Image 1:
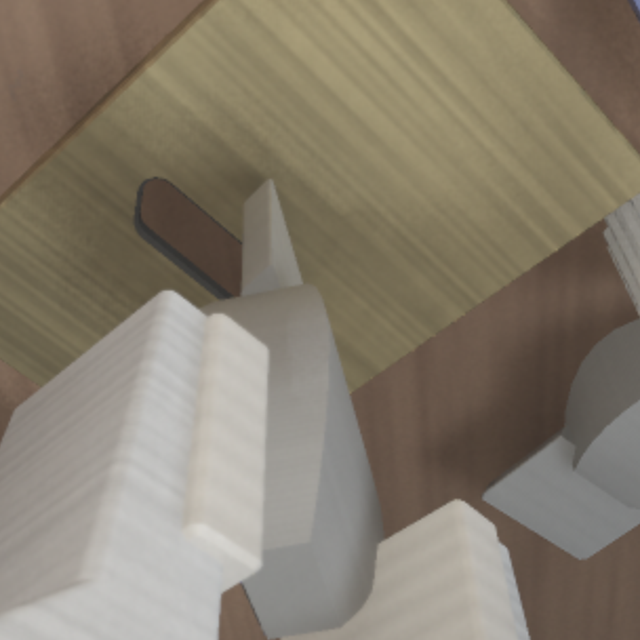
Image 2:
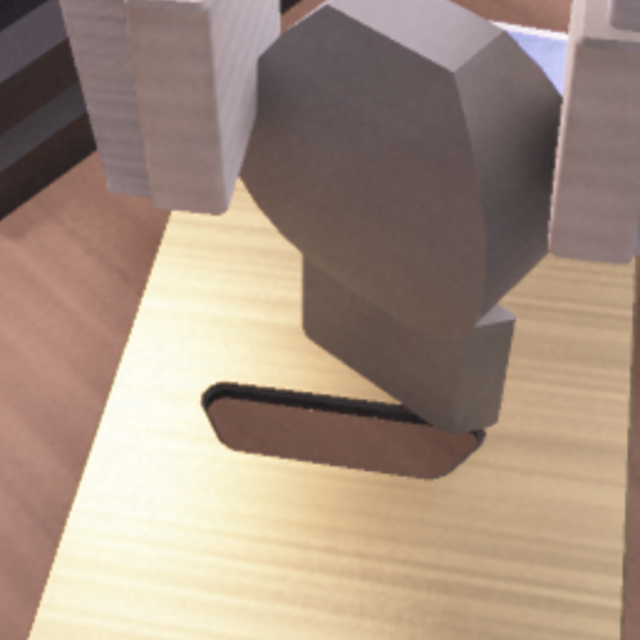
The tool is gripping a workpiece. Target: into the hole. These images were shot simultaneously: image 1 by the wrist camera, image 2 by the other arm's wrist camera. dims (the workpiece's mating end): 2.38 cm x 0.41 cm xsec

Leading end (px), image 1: (278, 258)
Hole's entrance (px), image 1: (219, 262)
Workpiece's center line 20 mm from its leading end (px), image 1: (282, 375)
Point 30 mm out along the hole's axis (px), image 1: (201, 439)
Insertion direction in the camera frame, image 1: [-0.01, -0.55, 0.83]
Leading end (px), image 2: (386, 372)
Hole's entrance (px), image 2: (337, 430)
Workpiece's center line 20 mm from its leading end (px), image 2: (397, 236)
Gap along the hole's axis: 2 mm
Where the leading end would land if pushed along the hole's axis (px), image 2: (386, 383)
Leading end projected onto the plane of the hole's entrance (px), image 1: (279, 250)
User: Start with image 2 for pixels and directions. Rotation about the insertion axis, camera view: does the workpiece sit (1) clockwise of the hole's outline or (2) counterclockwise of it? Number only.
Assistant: 1
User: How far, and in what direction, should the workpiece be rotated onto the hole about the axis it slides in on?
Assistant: 30 degrees counterclockwise
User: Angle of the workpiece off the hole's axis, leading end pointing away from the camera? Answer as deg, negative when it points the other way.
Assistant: 1
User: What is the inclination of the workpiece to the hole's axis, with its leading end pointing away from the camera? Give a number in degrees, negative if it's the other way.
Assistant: 1
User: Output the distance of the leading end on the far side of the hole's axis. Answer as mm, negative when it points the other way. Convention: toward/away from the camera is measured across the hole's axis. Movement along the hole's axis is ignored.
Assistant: 6
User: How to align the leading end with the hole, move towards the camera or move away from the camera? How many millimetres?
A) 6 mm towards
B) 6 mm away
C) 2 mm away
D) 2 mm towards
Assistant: A
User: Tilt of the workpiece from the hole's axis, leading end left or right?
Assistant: Left
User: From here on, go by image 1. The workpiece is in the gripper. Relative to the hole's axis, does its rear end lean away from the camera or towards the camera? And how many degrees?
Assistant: 3° away
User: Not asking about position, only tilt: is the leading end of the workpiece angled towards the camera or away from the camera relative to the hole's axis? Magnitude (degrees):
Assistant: 3° towards
